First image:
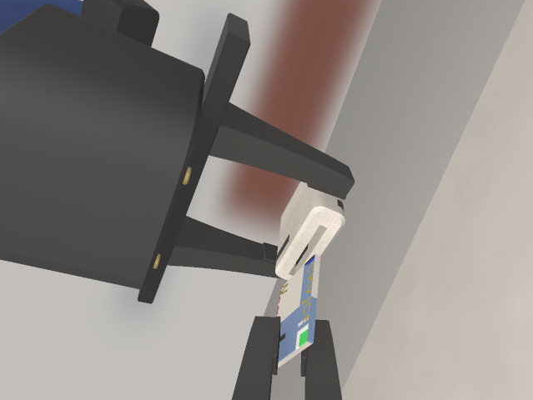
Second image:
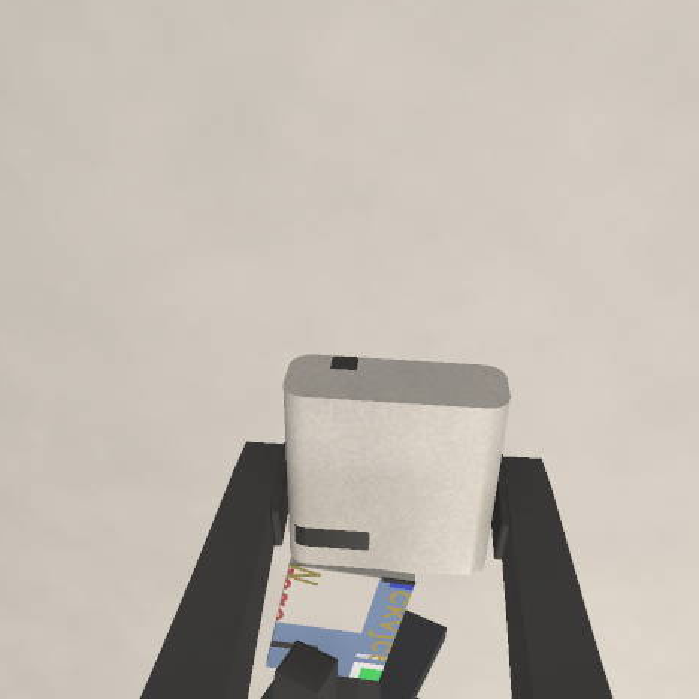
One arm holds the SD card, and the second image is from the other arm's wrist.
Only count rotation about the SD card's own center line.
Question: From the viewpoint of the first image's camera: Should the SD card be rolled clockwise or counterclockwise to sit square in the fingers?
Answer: Counterclockwise
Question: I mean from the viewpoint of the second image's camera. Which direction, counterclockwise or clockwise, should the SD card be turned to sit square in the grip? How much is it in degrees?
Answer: 27° clockwise
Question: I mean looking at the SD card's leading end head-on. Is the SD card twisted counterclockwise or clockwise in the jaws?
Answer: Counterclockwise
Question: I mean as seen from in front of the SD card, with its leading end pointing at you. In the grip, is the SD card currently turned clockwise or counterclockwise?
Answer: Counterclockwise
